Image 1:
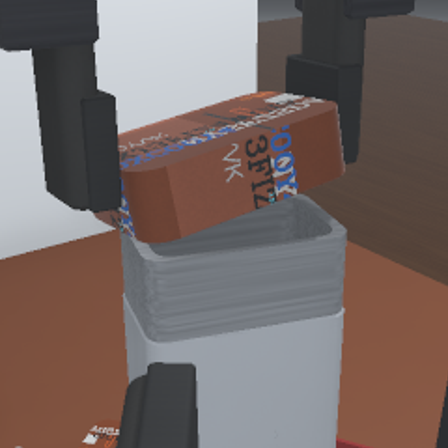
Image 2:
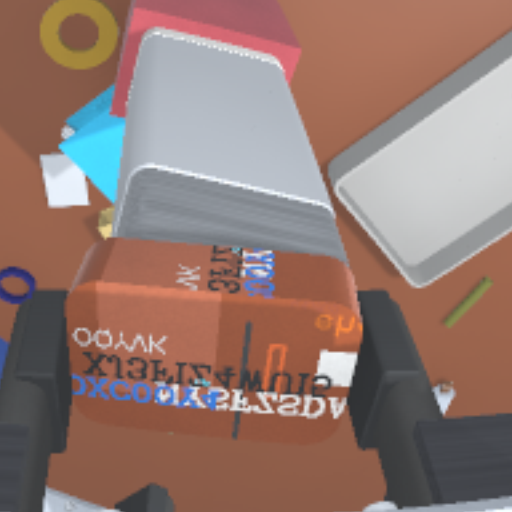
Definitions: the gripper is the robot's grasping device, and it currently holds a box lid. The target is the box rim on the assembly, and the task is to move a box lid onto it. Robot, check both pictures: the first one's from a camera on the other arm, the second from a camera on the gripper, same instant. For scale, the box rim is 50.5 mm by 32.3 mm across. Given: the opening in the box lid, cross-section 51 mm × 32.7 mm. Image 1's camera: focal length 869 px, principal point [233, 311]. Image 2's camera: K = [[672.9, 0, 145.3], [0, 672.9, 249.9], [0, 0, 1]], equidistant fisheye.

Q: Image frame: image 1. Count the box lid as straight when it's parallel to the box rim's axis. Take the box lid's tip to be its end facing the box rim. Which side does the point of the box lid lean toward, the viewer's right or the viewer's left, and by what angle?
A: The viewer's right, 9°
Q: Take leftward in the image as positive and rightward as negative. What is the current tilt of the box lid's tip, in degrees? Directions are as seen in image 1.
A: -9°
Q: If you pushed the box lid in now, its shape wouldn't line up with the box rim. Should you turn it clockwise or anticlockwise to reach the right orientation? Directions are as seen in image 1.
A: Turn it clockwise.
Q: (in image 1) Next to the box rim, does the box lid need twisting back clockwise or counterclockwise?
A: clockwise
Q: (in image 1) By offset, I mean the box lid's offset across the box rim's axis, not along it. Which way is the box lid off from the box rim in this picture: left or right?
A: left
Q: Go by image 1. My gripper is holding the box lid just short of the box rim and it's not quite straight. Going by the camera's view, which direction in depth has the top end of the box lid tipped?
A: Away from the camera
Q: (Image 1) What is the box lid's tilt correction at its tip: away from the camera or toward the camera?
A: The tip needs 2° away from the camera.
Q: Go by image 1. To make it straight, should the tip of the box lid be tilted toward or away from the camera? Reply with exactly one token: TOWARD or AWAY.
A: AWAY
